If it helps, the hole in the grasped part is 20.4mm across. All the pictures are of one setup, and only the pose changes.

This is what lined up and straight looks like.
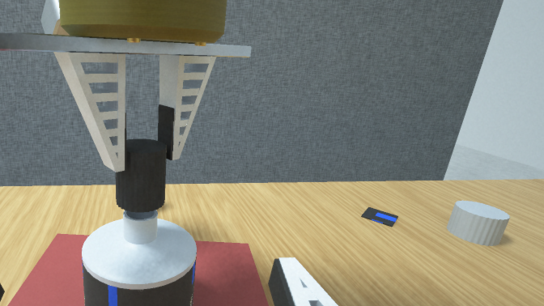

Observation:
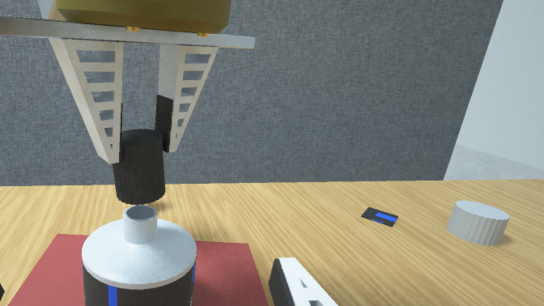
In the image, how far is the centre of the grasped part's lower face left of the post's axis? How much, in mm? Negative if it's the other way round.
0
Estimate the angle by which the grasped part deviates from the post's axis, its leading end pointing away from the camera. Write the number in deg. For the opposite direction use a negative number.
3
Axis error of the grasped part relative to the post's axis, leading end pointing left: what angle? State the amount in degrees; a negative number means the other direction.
-6
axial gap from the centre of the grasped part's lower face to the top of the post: 12 mm

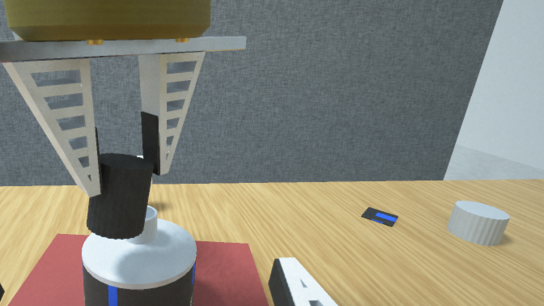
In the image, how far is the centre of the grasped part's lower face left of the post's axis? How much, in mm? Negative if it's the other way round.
12
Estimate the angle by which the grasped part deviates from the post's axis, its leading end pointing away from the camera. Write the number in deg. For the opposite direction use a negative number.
-5
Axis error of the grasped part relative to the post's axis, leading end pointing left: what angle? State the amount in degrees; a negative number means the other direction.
8
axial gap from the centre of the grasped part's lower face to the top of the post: 7 mm

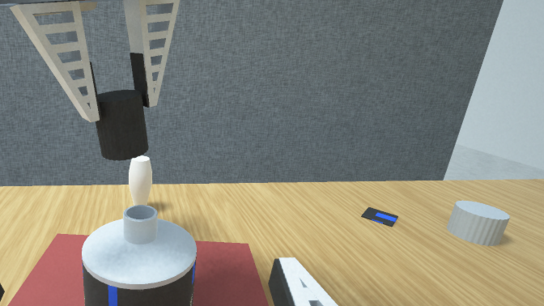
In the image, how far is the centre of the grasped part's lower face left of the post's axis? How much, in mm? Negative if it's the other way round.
8
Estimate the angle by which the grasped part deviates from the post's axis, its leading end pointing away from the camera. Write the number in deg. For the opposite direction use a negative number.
5
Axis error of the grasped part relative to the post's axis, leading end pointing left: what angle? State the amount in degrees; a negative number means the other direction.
-8
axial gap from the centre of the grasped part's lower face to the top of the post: 30 mm
